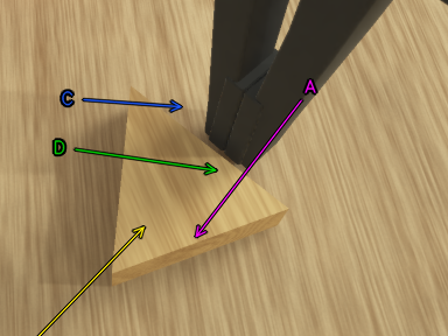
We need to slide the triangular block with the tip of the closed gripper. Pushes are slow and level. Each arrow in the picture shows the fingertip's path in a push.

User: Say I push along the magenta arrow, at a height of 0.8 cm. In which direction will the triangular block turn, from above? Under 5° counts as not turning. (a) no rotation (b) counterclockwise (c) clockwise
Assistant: c

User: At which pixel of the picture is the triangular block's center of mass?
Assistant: (174, 193)

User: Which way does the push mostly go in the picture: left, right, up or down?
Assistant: down

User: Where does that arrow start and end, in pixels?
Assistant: From (301, 100) to (196, 236)
